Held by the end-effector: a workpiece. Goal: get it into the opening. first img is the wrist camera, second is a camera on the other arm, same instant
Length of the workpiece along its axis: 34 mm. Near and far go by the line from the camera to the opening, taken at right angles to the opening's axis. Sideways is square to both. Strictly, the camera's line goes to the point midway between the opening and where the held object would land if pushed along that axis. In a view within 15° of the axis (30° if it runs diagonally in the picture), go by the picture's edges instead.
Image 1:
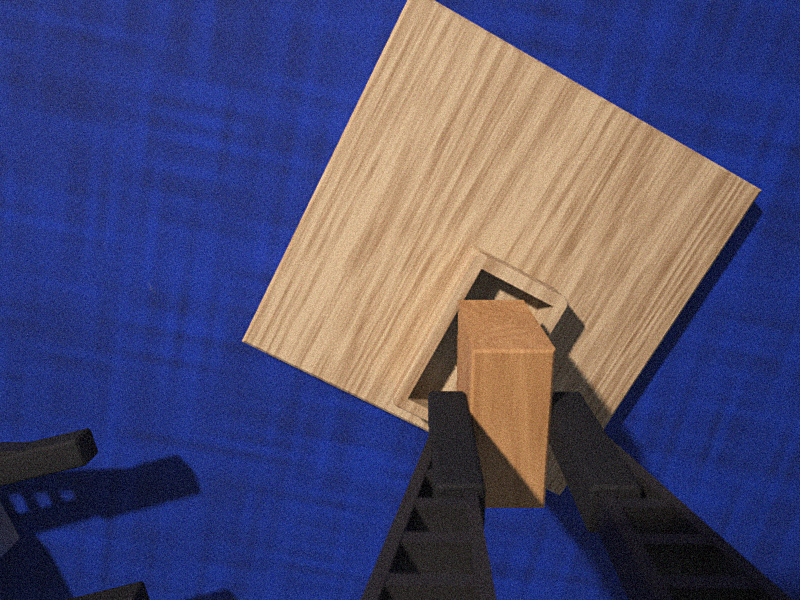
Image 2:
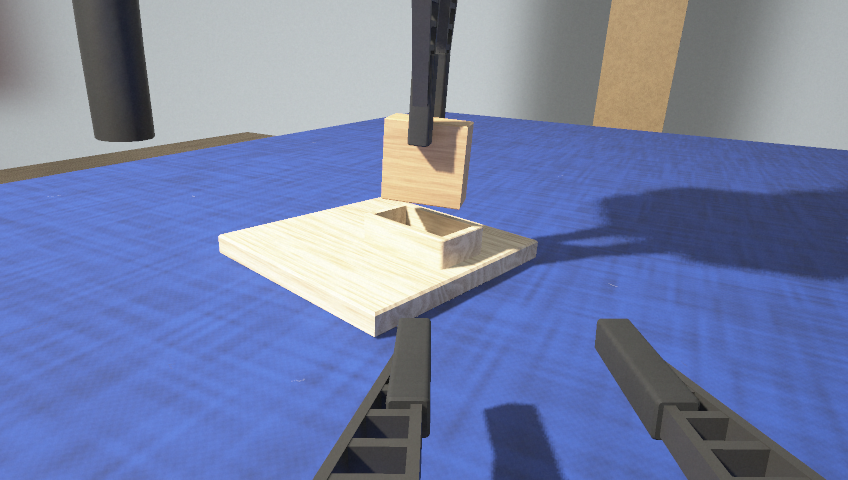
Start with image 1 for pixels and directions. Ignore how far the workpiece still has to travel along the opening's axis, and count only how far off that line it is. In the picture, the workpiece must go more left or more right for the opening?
More left
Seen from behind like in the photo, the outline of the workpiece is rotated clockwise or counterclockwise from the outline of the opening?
counterclockwise
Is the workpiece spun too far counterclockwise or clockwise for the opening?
Counterclockwise
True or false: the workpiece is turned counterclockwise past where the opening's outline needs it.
True
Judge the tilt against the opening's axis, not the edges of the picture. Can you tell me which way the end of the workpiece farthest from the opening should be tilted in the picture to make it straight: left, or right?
Right
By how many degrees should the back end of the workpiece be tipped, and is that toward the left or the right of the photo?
2°, toward the right.
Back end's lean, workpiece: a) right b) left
b
